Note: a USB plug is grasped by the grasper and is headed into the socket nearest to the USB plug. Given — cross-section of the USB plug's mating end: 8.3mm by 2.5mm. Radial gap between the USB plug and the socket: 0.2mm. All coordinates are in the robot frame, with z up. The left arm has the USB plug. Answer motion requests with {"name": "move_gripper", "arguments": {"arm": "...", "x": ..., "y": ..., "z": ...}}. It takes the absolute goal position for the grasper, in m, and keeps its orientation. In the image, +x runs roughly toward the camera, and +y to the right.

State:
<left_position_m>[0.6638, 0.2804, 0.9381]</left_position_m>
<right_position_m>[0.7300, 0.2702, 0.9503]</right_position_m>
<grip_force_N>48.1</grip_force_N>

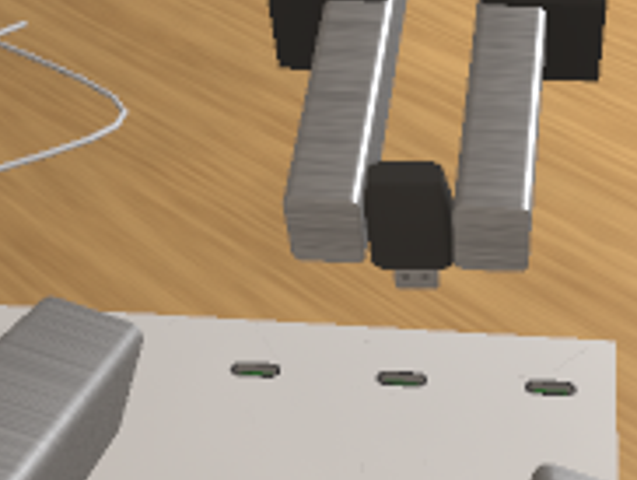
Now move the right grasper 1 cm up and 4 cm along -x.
{"name": "move_gripper", "arguments": {"arm": "right", "x": 0.6900, "y": 0.2702, "z": 0.9603}}
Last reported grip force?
48.1 N
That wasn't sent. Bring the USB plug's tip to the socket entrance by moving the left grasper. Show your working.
Now at [0.6638, 0.2804, 0.9381]
Move by [-0.0036, -0.0035, -0.0251]
x: 0.6638 - 0.0036 = 0.6602
y: 0.2804 - 0.0035 = 0.2769
z: 0.9381 - 0.0251 = 0.9130
Answer: {"name": "move_gripper", "arguments": {"arm": "left", "x": 0.6602, "y": 0.2769, "z": 0.9130}}
